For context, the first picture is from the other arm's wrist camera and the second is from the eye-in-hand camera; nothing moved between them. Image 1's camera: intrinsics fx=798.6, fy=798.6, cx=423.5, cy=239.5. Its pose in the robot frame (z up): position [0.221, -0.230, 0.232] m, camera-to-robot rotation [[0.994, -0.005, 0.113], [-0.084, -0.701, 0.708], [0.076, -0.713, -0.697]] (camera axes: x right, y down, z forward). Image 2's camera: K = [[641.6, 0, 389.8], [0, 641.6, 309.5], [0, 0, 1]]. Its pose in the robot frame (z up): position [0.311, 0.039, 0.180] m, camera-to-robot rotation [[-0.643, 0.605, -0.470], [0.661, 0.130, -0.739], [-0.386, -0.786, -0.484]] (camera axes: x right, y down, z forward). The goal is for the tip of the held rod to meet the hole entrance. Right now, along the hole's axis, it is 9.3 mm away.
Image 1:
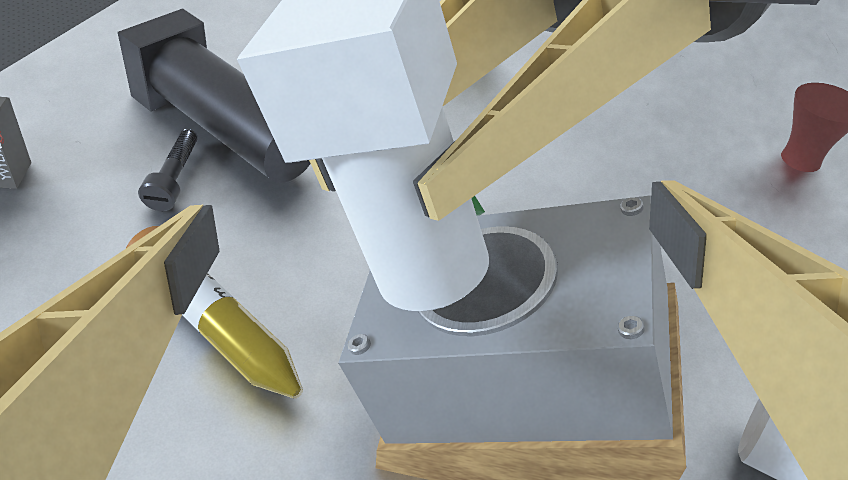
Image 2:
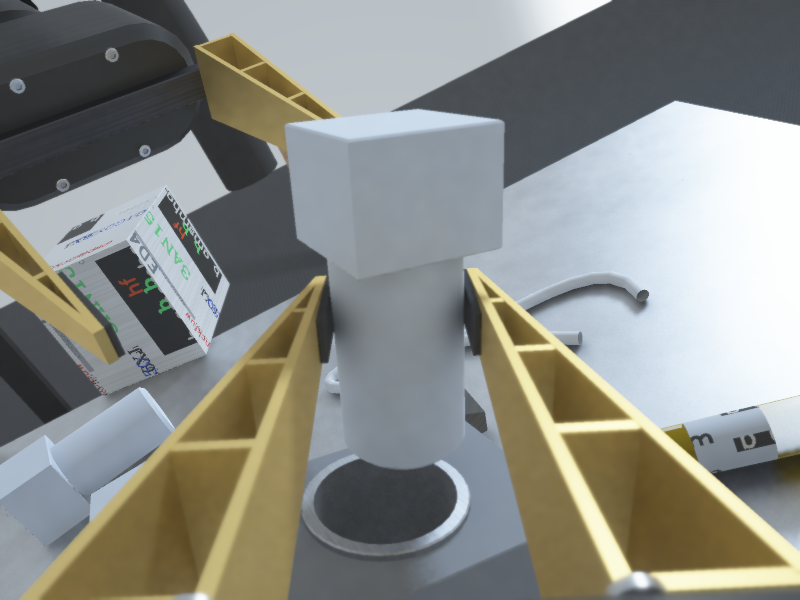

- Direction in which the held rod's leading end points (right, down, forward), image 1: [0.28, 0.76, 0.59]
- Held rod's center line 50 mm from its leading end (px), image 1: (379, 123)
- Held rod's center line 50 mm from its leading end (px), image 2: (395, 257)
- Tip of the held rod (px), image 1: (435, 275)
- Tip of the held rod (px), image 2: (404, 436)
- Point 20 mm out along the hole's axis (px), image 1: (464, 223)
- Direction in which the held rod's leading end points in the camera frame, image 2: [0.05, 0.92, 0.39]
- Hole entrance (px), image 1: (483, 275)
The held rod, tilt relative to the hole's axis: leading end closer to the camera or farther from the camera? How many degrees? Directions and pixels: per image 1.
Closer, 1 deg
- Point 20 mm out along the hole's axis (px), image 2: (381, 425)
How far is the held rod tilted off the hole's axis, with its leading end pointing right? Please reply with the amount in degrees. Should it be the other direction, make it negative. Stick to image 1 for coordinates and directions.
-2
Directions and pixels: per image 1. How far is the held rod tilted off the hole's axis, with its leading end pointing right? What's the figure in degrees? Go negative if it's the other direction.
-2
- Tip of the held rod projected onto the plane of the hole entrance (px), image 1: (444, 297)
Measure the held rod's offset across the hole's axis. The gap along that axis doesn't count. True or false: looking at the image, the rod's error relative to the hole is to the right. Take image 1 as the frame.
False
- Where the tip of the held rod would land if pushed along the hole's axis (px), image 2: (406, 466)
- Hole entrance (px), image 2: (385, 494)
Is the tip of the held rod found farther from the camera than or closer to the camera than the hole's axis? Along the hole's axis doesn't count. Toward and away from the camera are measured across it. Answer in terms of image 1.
Closer
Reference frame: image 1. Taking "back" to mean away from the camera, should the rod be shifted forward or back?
back
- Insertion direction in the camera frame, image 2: [0.05, 0.94, 0.35]
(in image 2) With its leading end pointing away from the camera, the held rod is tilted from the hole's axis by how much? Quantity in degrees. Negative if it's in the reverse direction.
2
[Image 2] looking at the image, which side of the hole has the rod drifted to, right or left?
right
